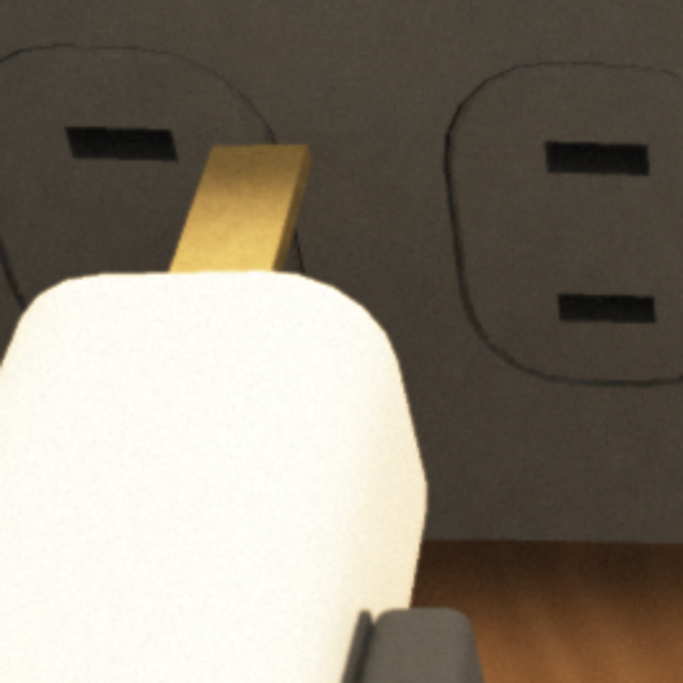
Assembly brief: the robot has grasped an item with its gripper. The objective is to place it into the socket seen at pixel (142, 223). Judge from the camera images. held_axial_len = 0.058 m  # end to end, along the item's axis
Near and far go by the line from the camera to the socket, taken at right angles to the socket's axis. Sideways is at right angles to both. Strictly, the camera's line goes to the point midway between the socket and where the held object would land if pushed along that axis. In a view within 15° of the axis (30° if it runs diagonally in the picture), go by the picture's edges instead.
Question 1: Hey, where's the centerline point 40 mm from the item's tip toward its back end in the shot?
[171, 635]
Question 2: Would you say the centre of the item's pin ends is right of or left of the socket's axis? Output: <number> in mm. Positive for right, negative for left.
+9
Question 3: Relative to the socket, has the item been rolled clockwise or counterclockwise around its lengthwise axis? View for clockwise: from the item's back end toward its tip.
Counterclockwise
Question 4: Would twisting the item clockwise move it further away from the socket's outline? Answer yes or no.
No
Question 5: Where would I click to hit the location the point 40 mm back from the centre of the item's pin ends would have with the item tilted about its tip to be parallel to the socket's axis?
[165, 625]
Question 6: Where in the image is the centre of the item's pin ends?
[285, 233]
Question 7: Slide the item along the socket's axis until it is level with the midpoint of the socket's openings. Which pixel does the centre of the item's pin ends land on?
[298, 189]
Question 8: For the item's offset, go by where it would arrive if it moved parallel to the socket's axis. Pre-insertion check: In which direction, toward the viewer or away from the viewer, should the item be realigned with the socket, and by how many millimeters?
Away from the viewer, 8 mm
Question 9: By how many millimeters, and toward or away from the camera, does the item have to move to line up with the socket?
8 mm away from the camera.
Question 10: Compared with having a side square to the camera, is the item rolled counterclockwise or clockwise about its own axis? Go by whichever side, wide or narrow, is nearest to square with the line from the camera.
Counterclockwise
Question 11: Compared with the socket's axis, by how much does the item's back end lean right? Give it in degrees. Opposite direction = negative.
+1
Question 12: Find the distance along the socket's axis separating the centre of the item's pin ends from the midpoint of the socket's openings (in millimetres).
6 mm
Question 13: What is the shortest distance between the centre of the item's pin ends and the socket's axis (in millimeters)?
12 mm
